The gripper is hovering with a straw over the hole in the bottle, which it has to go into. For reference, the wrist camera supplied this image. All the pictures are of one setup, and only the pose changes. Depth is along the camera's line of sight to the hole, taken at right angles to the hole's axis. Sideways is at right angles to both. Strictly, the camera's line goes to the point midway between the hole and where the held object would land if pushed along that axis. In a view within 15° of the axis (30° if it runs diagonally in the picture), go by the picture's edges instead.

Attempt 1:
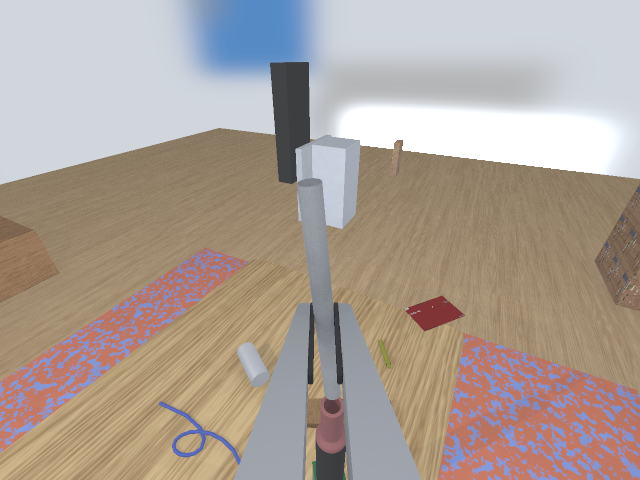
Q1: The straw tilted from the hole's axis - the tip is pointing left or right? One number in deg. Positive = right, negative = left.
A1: 5
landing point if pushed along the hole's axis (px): x=332, y=402
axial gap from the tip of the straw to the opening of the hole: 11.0 mm

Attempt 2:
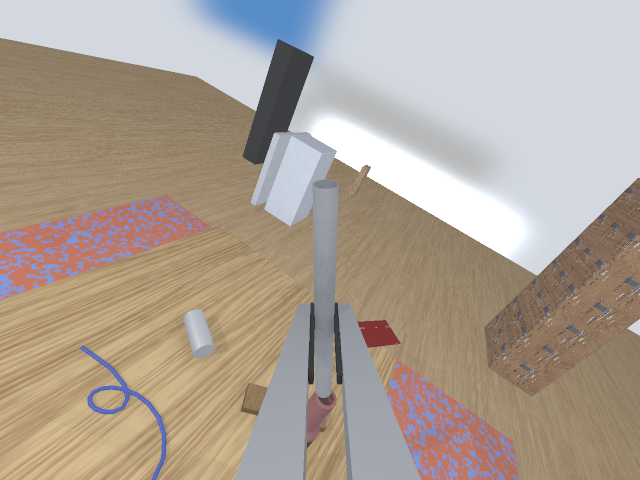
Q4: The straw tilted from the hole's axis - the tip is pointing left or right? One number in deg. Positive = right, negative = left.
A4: 19
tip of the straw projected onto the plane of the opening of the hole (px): x=319, y=395
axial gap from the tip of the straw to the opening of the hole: 6.5 mm

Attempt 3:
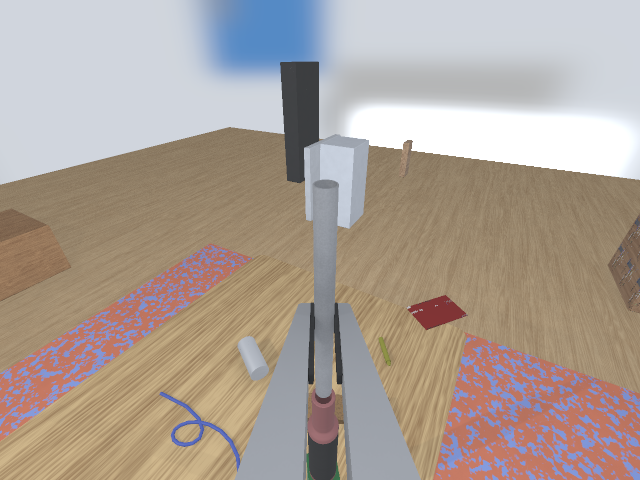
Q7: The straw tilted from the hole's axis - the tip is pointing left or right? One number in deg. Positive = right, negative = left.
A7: 0
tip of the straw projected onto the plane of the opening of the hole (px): x=323, y=395
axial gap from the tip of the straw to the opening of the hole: 6.1 mm

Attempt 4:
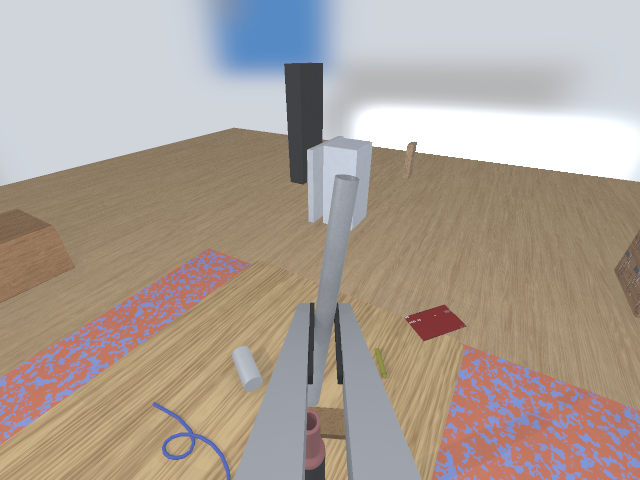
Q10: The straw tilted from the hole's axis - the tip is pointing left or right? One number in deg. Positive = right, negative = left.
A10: -7
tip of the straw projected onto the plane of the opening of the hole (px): x=311, y=413
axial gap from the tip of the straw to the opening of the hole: 16.7 mm

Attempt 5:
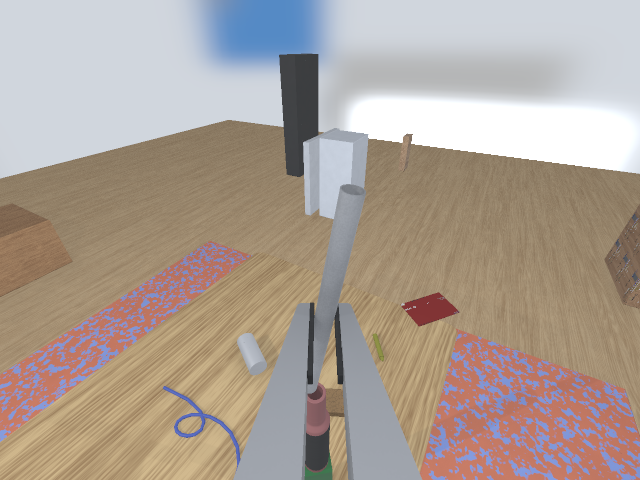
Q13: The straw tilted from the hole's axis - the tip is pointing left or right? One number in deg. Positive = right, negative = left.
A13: -8
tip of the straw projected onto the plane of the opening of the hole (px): x=309, y=403
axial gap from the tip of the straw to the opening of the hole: 20.4 mm

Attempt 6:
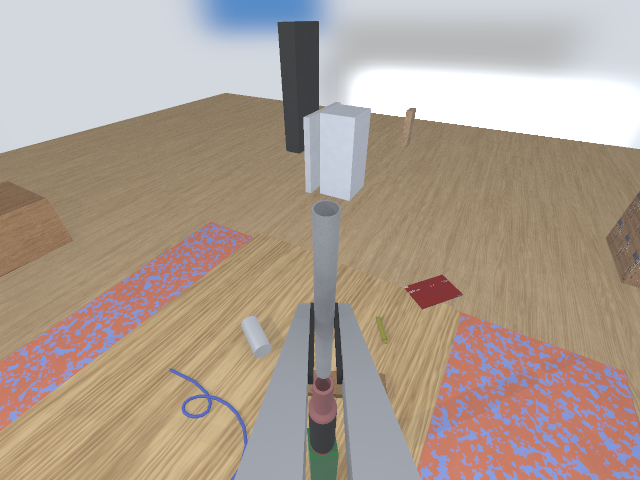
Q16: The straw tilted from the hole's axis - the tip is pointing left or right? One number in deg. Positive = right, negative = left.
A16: 0
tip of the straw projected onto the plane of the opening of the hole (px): x=323, y=381
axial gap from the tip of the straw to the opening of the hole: 13.2 mm

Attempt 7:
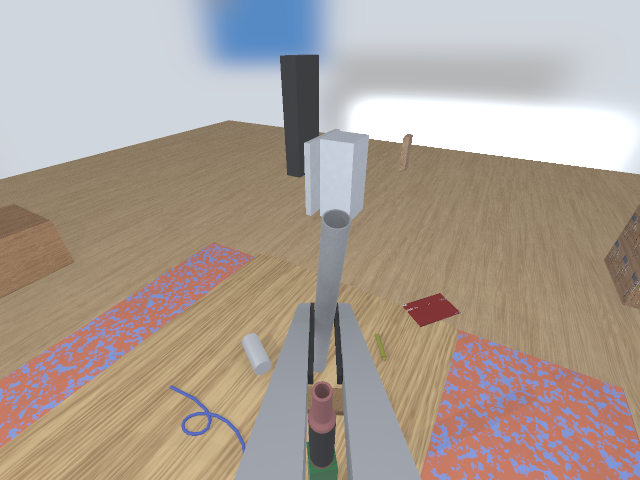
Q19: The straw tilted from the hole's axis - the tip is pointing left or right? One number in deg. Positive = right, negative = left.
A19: -3
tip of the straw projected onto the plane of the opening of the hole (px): x=318, y=387
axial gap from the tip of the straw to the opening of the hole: 26.6 mm

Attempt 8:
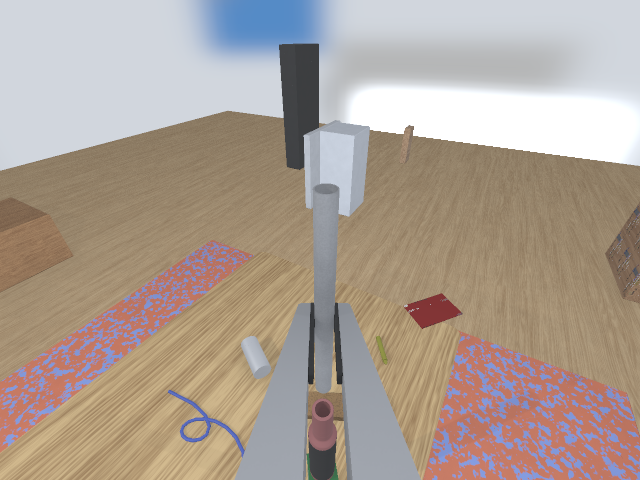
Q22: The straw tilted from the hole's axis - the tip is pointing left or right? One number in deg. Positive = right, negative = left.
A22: 0
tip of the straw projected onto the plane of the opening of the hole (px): x=323, y=408
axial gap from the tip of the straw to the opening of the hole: 29.8 mm
